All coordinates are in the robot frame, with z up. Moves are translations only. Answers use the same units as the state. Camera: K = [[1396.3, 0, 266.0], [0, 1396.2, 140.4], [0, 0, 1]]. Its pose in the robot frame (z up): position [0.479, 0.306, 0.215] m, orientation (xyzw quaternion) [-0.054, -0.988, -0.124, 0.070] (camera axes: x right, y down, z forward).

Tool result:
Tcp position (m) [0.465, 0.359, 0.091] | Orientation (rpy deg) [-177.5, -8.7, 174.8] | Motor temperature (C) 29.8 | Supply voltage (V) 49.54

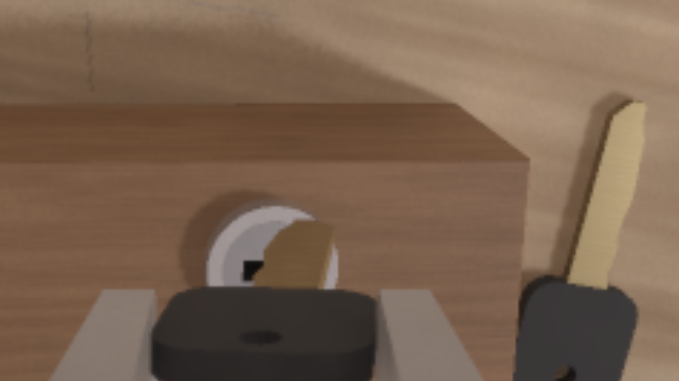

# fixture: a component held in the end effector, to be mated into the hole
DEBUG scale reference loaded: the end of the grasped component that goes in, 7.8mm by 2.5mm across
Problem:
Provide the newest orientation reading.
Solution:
[-177.5, -8.7, 174.8]

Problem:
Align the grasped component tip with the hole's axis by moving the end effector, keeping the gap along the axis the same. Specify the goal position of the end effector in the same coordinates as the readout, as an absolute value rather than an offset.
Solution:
[0.468, 0.368, 0.091]
